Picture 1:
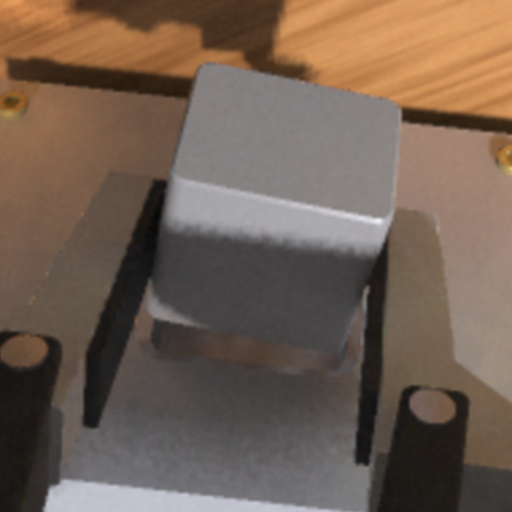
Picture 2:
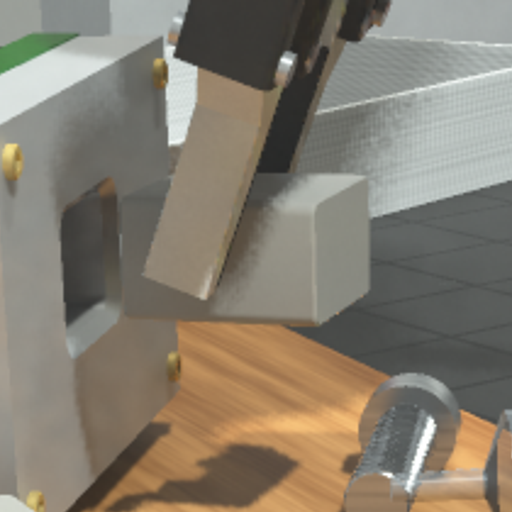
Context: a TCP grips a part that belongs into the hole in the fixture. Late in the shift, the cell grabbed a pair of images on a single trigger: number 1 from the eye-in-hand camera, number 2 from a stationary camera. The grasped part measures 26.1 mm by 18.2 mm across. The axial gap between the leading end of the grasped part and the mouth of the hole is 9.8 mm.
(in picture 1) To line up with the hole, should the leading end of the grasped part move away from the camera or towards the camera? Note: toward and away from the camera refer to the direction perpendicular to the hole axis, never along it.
Away
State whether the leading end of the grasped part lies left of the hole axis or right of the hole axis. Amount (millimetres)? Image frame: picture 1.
Left, 0.2 mm
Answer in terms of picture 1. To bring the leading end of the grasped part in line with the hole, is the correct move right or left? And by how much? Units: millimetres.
Right, 0.2 mm
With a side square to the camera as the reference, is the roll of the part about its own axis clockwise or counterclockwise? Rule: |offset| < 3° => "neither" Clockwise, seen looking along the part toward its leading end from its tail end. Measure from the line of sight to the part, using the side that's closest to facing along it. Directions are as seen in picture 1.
Counterclockwise
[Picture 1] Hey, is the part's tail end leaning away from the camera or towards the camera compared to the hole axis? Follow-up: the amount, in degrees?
Towards, 1°
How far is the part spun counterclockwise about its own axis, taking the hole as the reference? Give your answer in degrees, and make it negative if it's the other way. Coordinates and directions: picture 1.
-1
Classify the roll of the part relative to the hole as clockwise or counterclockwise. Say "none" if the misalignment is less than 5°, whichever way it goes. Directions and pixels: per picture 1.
none
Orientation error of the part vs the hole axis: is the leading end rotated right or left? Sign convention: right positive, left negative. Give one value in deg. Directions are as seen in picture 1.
-7
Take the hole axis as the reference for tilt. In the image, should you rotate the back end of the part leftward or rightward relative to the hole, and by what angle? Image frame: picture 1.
Leftward, 7°
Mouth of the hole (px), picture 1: x=255, y=290
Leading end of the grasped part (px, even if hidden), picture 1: x=254, y=274
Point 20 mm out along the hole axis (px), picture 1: x=259, y=205
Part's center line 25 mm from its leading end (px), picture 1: x=285, y=161
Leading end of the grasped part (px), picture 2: x=153, y=243
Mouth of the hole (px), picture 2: x=92, y=266
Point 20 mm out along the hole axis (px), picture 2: x=221, y=267
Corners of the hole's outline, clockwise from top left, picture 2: x=63, y=221, x=112, y=186, x=119, y=307, x=70, y=349
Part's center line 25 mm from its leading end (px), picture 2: x=311, y=248
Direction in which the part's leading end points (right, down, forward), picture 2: [-0.93, -0.08, 0.36]
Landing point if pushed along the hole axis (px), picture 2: x=90, y=243
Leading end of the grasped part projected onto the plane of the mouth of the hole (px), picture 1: x=253, y=313
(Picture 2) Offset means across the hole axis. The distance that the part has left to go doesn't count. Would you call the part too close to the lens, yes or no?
Yes
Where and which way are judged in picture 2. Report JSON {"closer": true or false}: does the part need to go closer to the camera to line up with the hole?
{"closer": false}
